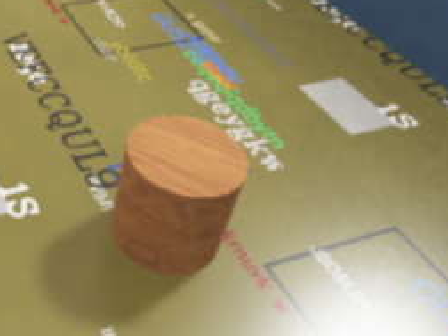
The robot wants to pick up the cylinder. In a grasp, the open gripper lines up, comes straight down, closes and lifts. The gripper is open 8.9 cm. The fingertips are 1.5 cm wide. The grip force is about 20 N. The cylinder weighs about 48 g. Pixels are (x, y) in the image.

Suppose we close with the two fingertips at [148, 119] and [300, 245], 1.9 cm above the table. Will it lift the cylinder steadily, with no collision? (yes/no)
no
